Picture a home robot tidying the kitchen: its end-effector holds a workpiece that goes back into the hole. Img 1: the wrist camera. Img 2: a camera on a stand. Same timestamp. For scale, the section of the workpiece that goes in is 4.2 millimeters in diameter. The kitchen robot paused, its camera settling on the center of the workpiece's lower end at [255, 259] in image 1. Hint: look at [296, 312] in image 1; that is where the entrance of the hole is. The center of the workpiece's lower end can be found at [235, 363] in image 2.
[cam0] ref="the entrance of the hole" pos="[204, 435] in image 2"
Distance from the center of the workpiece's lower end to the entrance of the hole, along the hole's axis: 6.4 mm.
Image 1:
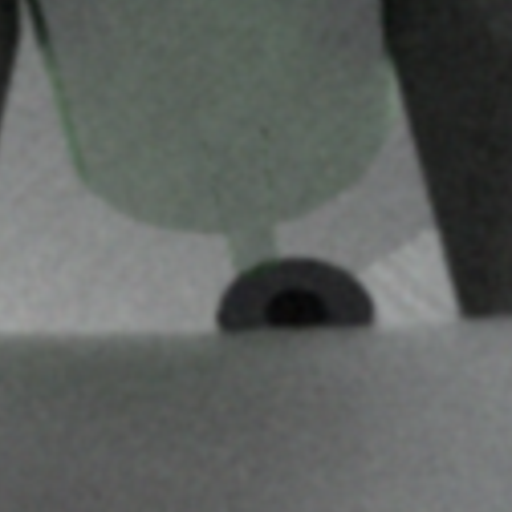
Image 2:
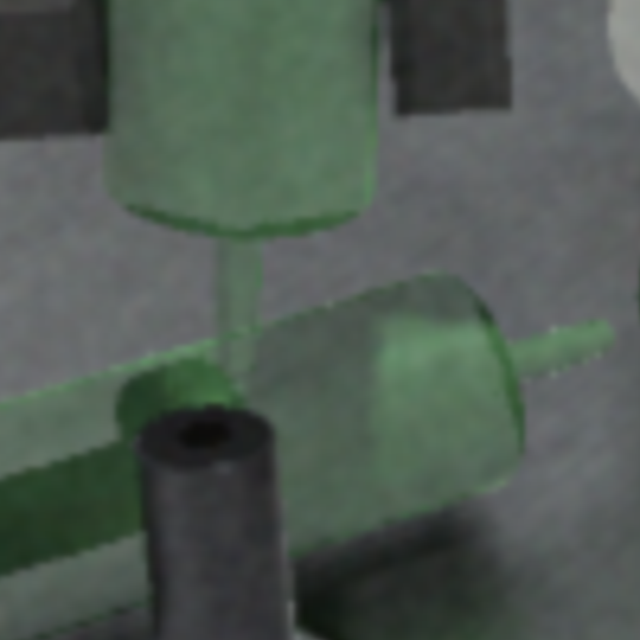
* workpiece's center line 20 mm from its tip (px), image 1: [220, 60]
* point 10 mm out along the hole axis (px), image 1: [300, 226]
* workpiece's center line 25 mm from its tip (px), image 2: [242, 75]
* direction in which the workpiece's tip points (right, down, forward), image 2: [-0.10, 0.84, 0.53]
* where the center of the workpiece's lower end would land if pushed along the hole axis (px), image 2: [242, 433]
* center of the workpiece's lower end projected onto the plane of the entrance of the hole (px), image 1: [254, 312]
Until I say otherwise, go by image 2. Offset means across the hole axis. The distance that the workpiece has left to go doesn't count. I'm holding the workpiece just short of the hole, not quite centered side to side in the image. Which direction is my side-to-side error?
Rightward.
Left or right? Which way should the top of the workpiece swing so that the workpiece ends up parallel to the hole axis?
left
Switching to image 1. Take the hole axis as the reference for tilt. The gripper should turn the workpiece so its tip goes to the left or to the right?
So the tip goes to the left.
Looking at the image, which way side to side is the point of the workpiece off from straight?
Right
